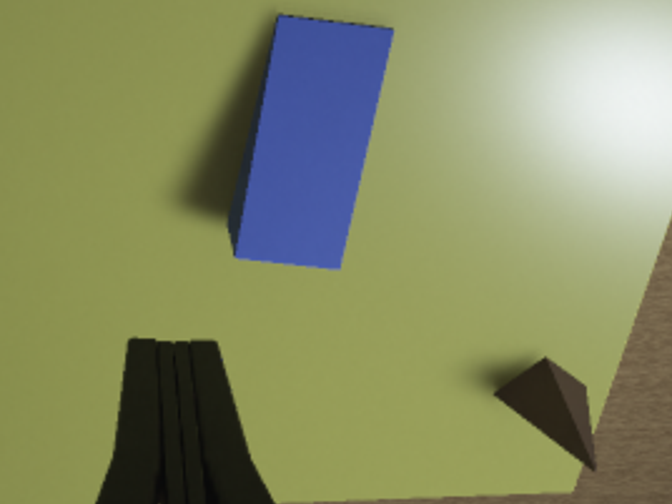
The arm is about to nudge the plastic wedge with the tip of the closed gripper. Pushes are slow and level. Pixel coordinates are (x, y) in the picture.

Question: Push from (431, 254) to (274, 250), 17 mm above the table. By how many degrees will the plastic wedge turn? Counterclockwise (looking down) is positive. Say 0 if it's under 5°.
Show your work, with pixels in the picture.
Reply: In the picture, it goes mostly left.
The center of mass is at (299, 171). Projected to the push's height, it's at (303, 179).
The push's line passes below the center of mass.
Pushing left, below the center of mass, turns it clockwise.
Answer: -32
